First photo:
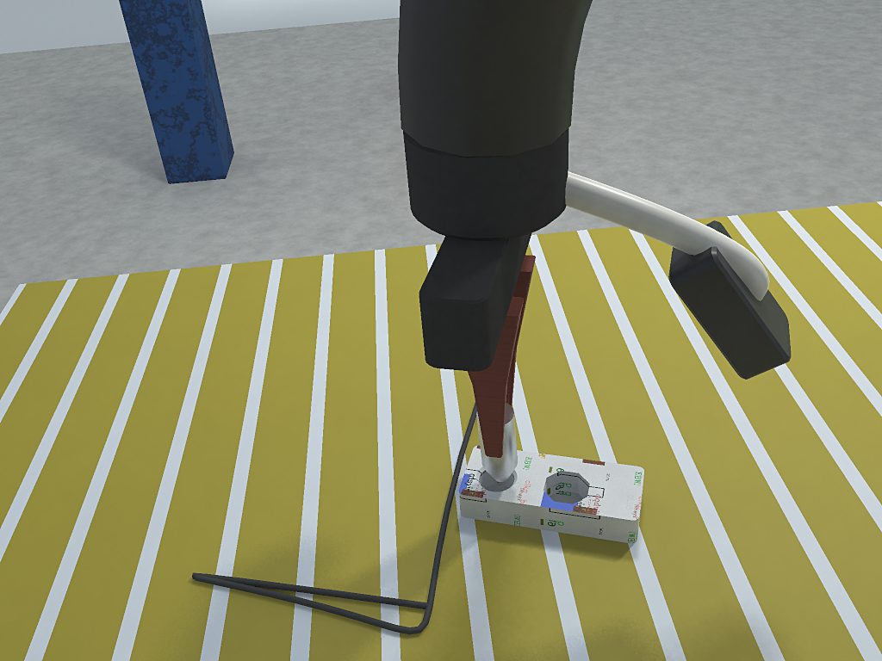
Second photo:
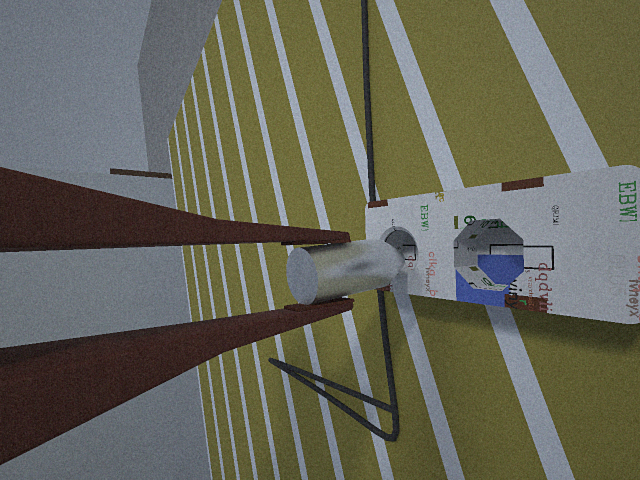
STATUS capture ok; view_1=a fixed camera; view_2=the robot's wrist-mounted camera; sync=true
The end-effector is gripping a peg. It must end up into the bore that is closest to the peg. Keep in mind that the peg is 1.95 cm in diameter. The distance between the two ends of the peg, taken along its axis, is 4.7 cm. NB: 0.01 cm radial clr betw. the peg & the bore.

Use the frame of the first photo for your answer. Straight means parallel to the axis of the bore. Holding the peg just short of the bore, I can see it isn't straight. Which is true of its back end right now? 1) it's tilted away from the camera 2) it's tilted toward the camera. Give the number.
2
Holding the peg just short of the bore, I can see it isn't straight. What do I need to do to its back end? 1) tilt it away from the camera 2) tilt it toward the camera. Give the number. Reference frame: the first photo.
1
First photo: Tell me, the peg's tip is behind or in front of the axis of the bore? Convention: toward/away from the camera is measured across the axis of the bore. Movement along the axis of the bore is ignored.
in front
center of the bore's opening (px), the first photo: (496, 477)
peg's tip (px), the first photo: (501, 476)
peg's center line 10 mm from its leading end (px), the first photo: (500, 463)
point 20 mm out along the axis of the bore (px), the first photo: (495, 450)
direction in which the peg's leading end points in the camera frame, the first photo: [0.11, 0.79, 0.60]
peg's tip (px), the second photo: (397, 259)
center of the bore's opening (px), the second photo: (396, 252)
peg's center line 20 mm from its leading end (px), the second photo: (361, 265)
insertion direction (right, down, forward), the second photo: [0.80, -0.02, 0.60]
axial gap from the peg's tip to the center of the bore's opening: 0.0036 m
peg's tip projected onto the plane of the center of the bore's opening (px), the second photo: (402, 258)
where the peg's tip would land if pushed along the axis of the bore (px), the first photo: (501, 480)
